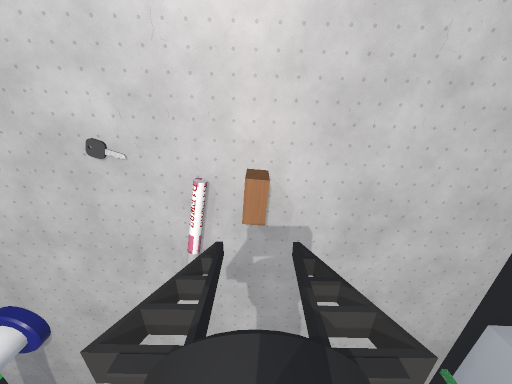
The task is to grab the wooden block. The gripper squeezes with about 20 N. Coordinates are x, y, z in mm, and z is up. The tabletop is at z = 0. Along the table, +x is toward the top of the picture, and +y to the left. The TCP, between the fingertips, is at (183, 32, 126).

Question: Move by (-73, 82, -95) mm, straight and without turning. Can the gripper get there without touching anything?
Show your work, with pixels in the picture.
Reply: Path of the gripper's tip: (257, 248) to (188, 247)
Height above the table: 126 mm to 31 mm
Nothing is in the way.
Answer: Yes
